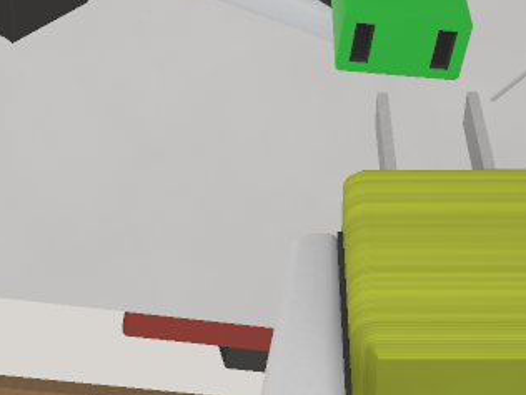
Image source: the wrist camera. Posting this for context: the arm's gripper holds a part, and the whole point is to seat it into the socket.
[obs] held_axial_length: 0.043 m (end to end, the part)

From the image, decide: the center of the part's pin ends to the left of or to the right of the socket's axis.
right
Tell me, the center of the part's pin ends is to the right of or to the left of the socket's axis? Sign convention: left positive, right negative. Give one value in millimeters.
-1.9
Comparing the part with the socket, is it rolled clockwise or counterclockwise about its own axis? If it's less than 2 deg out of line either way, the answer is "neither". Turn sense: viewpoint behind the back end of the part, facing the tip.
counterclockwise
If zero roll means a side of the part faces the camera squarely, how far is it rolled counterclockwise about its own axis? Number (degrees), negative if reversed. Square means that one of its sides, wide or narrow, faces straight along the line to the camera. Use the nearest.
-11.0
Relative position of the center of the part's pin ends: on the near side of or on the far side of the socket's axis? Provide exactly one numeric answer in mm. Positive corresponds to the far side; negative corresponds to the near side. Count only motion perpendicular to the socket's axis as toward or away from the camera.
0.8
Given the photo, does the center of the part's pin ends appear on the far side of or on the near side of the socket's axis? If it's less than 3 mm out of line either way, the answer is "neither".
neither
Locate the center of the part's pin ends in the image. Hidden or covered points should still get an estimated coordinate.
[425, 106]
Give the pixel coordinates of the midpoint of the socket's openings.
[402, 46]
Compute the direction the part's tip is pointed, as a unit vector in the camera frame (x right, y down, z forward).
[0.01, -0.57, 0.82]
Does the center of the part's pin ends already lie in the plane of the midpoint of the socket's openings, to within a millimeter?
no
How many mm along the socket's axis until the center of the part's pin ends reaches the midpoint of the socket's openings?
12.7 mm
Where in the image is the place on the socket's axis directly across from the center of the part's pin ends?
[411, 104]
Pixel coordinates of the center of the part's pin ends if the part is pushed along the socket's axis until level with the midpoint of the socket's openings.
[415, 49]
